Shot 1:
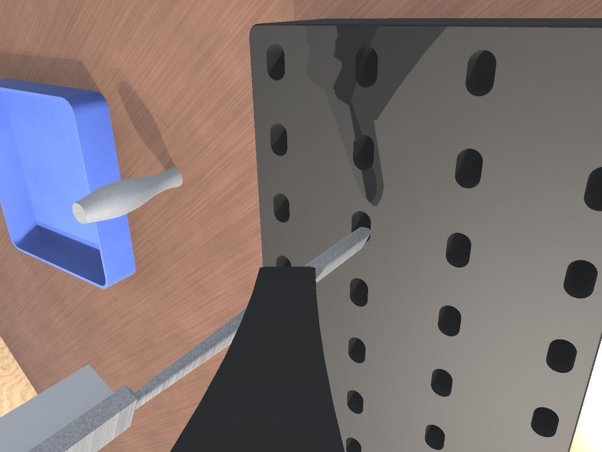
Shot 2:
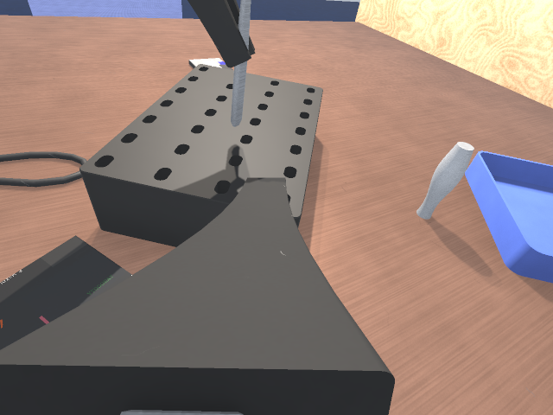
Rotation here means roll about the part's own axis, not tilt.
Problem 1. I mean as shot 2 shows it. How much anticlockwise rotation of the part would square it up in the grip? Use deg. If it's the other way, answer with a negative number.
+25

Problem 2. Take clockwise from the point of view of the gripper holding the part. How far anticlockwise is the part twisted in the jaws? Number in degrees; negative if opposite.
-25
